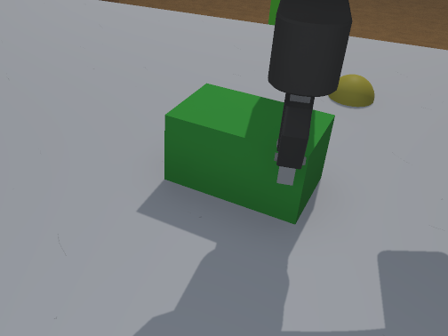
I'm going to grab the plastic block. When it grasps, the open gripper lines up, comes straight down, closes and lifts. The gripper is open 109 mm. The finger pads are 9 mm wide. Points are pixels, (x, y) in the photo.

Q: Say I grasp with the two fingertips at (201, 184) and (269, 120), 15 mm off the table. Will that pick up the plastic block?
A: Yes
